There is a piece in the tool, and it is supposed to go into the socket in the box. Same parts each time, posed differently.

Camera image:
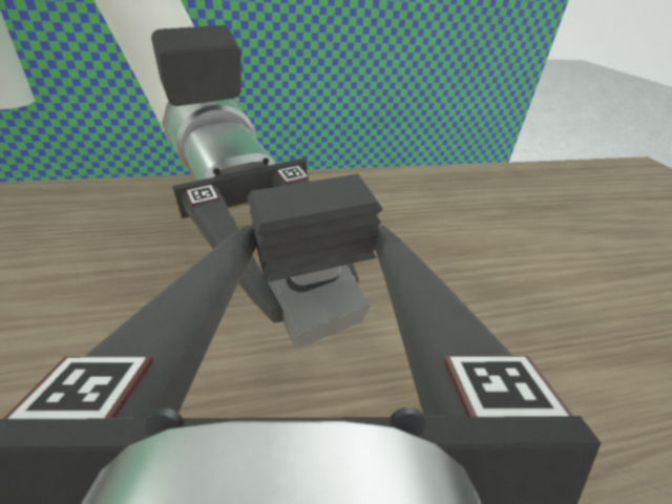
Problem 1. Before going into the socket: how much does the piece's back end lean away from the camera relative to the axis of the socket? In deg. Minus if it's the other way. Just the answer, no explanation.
11
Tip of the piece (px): (316,273)
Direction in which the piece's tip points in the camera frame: [-0.02, 0.74, 0.67]
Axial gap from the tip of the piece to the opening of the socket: 0.4 cm

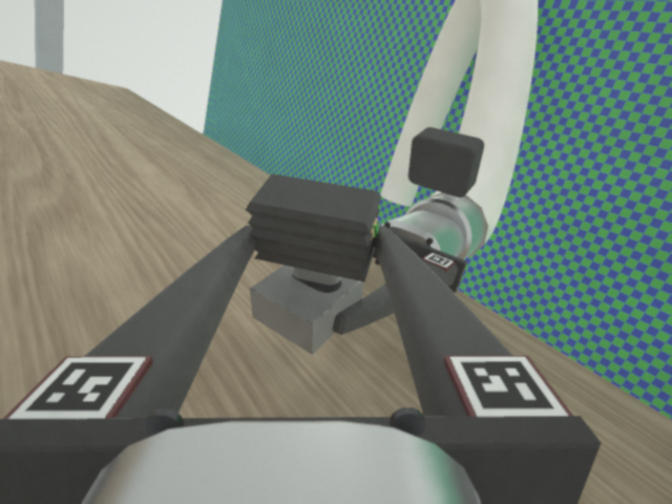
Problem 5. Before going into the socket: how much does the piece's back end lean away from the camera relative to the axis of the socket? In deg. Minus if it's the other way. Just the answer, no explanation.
-8
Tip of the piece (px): (316,273)
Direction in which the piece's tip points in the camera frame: [-0.02, 0.74, 0.67]
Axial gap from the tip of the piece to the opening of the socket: 0.4 cm

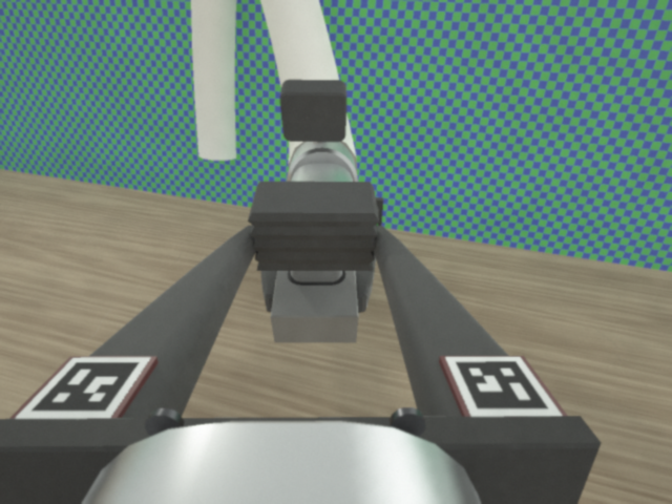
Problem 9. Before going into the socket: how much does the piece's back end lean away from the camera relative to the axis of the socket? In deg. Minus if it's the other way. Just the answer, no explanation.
0
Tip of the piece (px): (316,273)
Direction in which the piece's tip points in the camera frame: [-0.02, 0.74, 0.67]
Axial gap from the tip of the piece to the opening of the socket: 0.0 cm
